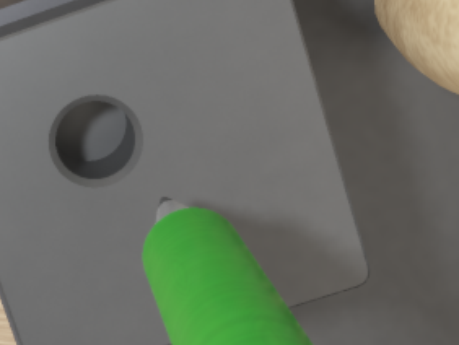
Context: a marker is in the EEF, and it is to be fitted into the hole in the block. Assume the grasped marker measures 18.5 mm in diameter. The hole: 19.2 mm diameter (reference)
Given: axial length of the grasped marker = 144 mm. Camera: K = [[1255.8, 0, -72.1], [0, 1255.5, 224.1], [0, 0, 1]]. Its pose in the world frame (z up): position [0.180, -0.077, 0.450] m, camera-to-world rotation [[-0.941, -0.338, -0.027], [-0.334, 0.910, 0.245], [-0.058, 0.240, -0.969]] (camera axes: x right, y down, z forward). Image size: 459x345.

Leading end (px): (164, 200)
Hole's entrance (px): (95, 141)
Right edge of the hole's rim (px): (135, 142)
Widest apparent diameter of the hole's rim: 81 px
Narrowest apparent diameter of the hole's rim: 78 px
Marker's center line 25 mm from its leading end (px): (179, 230)
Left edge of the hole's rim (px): (55, 141)
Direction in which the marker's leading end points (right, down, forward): [0.06, -0.26, 0.96]
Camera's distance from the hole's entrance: 30.4 cm
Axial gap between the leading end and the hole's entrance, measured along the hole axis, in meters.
Unclear when looking along the axis: about 0.0090 to 0.0400 m. A side view would settle it.
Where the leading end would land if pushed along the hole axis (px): (151, 177)
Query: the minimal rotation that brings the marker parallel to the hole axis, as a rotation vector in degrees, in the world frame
[1, 0, 0]
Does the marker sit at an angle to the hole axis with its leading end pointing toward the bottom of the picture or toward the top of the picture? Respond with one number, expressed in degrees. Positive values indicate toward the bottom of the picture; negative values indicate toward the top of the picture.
-1
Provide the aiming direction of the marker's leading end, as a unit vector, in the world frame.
[0.00, -0.02, -1.00]
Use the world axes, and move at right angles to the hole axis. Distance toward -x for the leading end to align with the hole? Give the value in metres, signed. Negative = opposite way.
-0.0157
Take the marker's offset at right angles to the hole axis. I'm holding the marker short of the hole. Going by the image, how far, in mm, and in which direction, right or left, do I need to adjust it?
13.5 mm, left
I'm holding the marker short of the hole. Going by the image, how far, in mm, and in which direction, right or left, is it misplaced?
13.5 mm, right
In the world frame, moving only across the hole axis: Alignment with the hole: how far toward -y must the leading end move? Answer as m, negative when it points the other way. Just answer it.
0.0036
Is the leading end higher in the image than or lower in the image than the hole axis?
Lower
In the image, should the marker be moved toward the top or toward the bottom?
Top
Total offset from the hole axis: 0.0161 m
